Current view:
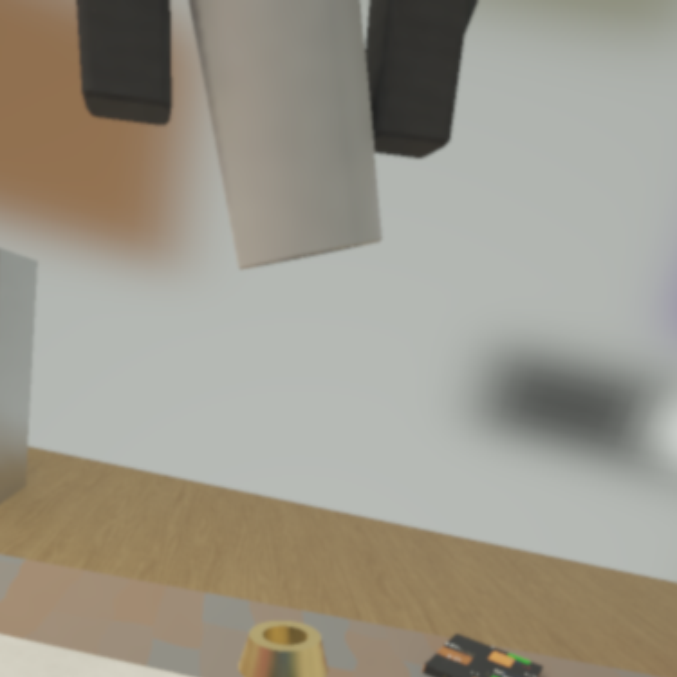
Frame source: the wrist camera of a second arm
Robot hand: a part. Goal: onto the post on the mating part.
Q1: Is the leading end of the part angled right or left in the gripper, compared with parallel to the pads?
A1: right

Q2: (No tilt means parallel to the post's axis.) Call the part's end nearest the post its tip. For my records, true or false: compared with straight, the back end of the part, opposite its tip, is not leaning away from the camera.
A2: True

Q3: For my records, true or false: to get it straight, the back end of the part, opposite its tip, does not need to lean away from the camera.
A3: False

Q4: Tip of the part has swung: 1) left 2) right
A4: 2

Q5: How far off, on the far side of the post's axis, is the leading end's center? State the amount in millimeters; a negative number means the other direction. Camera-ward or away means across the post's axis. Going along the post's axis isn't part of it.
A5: 2.8
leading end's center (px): (309, 256)
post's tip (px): (285, 635)
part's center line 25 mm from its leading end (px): (275, 13)
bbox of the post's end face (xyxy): [249, 620, 320, 651]
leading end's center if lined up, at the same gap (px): (309, 254)
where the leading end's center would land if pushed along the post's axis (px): (286, 628)
